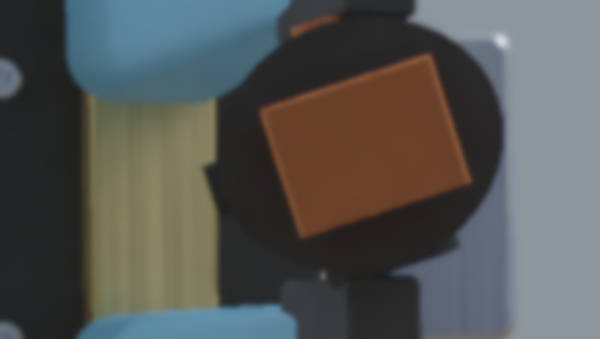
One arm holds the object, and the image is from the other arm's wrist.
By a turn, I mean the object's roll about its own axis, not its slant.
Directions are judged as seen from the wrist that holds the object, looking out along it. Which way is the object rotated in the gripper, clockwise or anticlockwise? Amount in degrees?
Clockwise, 17 deg
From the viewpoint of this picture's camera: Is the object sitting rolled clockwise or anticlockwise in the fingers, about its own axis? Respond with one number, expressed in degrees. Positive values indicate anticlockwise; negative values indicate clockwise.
+17
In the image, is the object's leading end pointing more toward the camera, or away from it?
Toward
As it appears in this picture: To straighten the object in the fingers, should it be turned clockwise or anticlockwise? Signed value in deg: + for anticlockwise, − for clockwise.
-17
